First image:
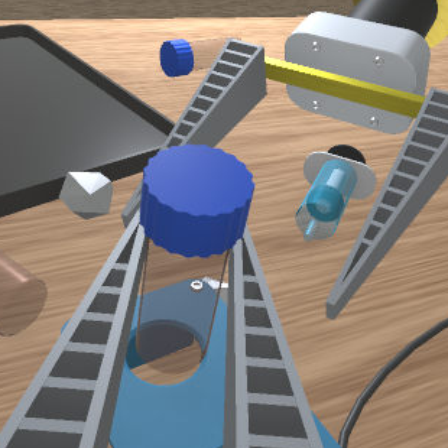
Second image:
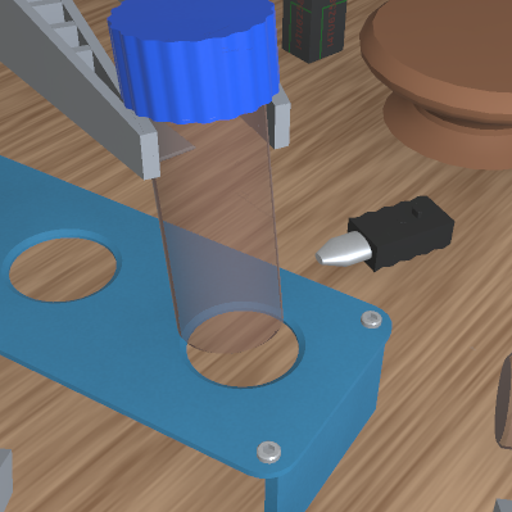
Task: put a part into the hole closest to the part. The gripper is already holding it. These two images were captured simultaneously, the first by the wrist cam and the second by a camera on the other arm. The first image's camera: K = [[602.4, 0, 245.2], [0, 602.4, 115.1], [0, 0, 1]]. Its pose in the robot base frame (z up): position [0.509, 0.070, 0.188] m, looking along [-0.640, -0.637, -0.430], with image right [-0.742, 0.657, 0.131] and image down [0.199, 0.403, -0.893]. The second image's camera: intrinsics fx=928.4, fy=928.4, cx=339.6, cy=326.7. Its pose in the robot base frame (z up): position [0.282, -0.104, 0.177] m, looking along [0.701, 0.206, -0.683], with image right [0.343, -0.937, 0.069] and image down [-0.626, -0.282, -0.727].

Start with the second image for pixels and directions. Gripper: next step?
Tilt the part's upper end 5° to the right and 6° toward the viewer, pivoting on its tip. Move the part 3 mm to the right. Then slide it straight in.
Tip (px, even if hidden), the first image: [172, 342]
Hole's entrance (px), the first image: [164, 351]
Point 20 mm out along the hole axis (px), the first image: [169, 304]
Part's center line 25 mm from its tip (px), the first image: [180, 290]
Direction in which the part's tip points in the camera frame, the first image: [-0.17, 0.83, 0.54]
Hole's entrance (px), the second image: [242, 343]
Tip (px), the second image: [230, 323]
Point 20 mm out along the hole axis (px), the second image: [242, 274]
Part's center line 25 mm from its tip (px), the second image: [218, 226]
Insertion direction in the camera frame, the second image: [-0.07, 0.73, 0.68]
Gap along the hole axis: 6 mm
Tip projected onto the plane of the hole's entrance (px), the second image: [231, 341]
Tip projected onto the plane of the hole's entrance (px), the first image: [170, 355]
